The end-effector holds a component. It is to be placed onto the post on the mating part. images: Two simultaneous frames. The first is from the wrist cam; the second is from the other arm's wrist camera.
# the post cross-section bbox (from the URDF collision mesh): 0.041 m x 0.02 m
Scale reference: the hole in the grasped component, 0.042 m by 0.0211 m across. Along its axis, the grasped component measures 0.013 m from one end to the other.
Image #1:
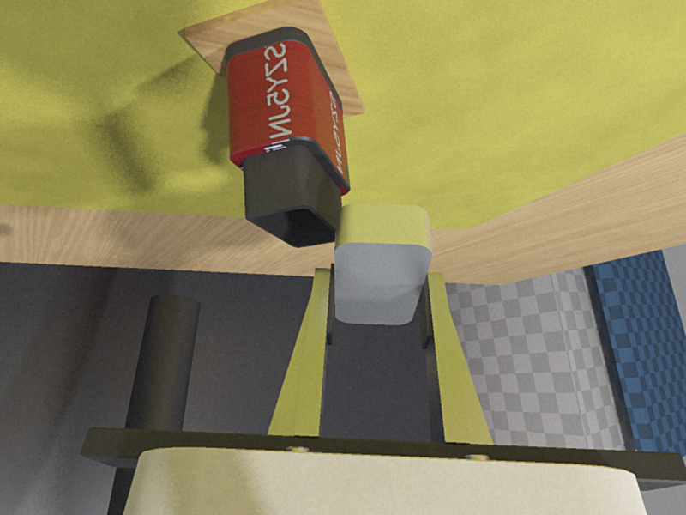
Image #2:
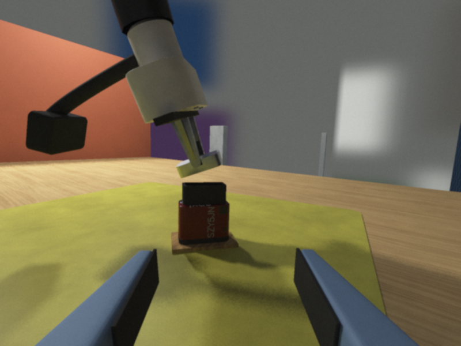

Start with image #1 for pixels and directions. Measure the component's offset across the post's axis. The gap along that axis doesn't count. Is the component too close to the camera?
Yes.
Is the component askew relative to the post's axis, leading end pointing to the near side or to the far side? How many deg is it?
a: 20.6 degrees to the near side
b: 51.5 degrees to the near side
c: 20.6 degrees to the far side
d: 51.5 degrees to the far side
c
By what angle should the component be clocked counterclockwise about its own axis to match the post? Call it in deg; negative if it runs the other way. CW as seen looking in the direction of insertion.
16.9
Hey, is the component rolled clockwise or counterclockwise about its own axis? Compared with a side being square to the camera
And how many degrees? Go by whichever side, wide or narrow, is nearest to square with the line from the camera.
Clockwise, 4.5 degrees
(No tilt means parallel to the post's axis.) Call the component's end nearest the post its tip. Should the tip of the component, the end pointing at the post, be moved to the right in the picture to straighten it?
No
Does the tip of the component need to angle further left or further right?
Further left
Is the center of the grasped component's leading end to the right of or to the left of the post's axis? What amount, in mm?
Right, 23.2 mm
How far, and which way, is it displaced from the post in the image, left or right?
23.2 mm right
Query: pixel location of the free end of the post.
(300, 229)
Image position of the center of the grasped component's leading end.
(377, 253)
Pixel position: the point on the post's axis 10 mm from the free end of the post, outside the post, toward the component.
(303, 259)
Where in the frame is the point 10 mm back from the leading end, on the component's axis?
(377, 281)
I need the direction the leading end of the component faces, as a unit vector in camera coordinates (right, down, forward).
[0.04, -0.83, 0.56]
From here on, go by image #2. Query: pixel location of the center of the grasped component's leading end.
(202, 169)
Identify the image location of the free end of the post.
(204, 183)
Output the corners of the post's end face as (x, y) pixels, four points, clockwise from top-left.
(181, 182), (222, 181), (227, 185), (183, 186)
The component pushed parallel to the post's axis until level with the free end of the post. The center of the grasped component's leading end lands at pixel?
(201, 179)
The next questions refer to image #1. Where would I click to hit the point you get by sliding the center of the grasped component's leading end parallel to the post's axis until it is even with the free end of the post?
(373, 217)
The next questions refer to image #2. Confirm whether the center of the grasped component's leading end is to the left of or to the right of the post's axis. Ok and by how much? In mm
Left, 2.3 mm
